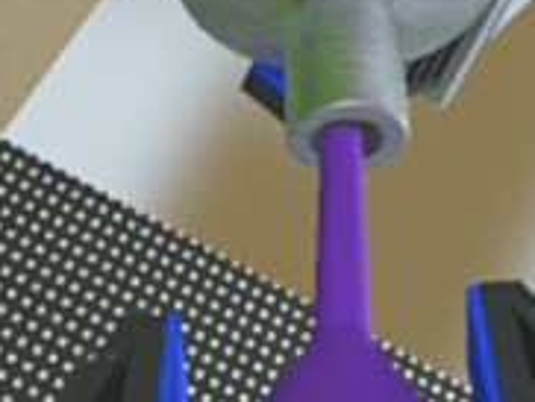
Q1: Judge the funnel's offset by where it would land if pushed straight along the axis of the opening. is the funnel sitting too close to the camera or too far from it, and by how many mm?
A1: too close to the camera, 6.3 mm

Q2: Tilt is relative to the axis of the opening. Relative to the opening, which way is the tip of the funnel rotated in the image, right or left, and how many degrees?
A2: Right, 2 degrees

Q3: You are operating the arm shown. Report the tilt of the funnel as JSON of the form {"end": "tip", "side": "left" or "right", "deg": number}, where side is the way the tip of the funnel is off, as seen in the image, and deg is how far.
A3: {"end": "tip", "side": "right", "deg": 2}

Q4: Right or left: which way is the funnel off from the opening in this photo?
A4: It's off to the left.
